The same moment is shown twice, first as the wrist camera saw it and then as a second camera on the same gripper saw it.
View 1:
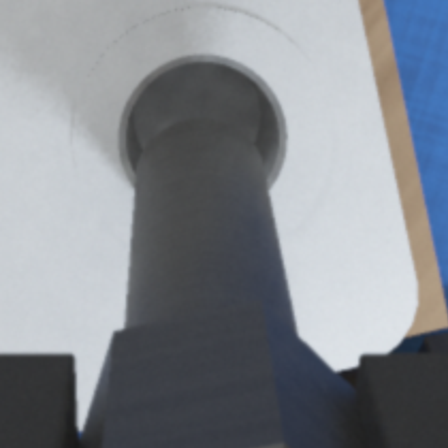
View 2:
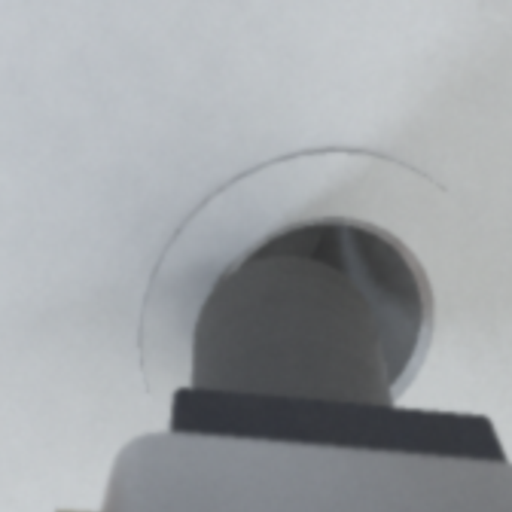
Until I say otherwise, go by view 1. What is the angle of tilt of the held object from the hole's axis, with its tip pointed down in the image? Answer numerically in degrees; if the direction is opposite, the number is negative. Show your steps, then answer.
Tip at [199, 175]
50 mm back along its center line: [211, 357]
If it were straight, that would be at [212, 248]
The difference has a component of 111.8 px down in the image
At about 10.02 px/mm, that's 111.8 / 10.02 = 11.2 mm
Its back end leans asin(11.2 / 50) = 13° that way, so its tip points up in the image
So: -13

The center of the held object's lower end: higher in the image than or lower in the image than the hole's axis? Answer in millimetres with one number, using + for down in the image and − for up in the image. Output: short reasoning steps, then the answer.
Tip at [199, 175], hole at [202, 140]
Gap along the axis ≈ 2.7 mm
Pushed straight in, it lands at [199, 172]
Its miss has a component of 32.5 px down in the image
Scale that way ≈ 7.17 px/mm
Offset = 32.5 / 7.17 = 4.5 mm
So: 4.5

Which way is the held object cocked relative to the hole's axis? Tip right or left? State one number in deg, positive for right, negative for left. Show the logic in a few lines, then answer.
Tip at [199, 175]
50 mm back along its center line: [211, 357]
If it were straight, that would be at [212, 248]
The difference has a component of 0.1 px left
At about 10.33 px/mm, that's 0.1 / 10.33 = 0.0 mm
Its back end leans asin(0.0 / 50) = 0° that way
So: 0
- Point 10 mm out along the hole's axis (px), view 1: [204, 148]
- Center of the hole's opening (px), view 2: [321, 330]
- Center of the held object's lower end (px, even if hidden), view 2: [284, 336]
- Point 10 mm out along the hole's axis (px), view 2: [350, 370]
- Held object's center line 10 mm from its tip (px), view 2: [288, 376]
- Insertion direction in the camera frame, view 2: [-0.22, -0.43, 0.88]
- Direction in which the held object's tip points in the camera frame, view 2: [0.00, -0.42, 0.91]
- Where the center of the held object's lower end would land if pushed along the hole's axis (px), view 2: [277, 326]
